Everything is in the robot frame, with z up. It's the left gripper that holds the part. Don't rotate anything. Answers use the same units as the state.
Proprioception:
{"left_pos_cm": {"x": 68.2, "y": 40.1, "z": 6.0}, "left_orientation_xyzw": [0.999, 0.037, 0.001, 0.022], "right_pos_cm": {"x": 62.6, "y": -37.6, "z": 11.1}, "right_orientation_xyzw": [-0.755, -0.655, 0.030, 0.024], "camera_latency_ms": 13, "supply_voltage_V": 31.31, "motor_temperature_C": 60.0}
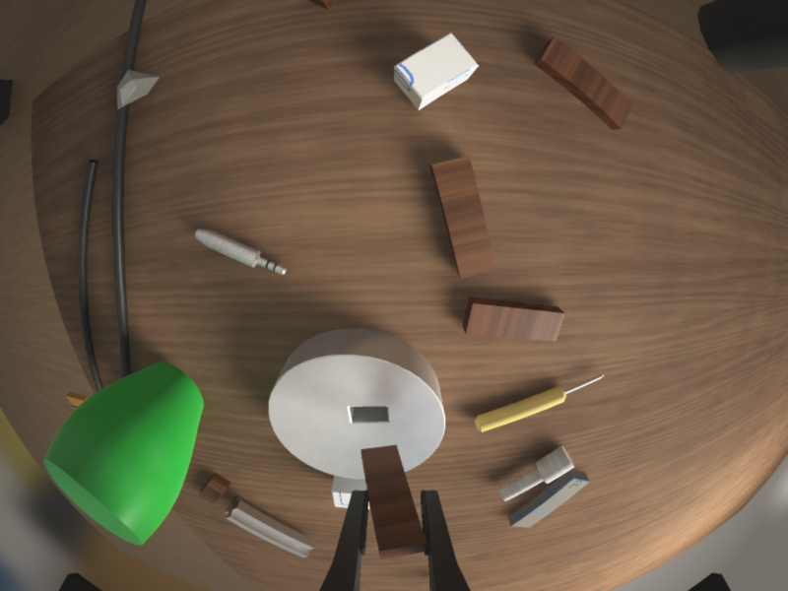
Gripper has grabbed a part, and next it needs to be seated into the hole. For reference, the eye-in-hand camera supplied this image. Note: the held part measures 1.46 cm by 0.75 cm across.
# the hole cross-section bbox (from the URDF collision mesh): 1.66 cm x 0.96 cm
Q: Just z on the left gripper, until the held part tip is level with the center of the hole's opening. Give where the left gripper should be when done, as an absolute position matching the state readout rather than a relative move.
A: {"x": 68.2, "y": 40.1, "z": 4.3}
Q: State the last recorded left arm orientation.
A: [0.999, 0.037, 0.001, 0.022]
